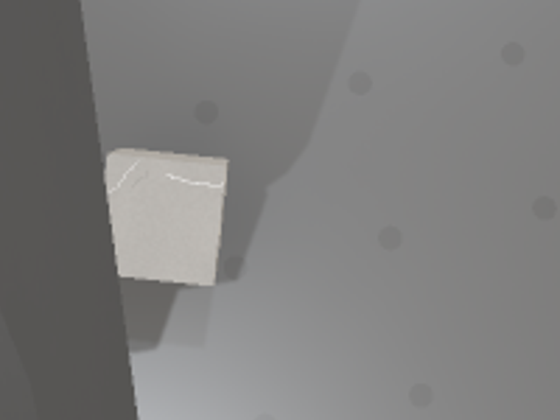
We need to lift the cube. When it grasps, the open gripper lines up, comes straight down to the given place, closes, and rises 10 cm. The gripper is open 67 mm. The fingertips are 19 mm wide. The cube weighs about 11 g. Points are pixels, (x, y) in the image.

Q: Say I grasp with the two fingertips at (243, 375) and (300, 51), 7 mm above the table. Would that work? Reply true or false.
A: false
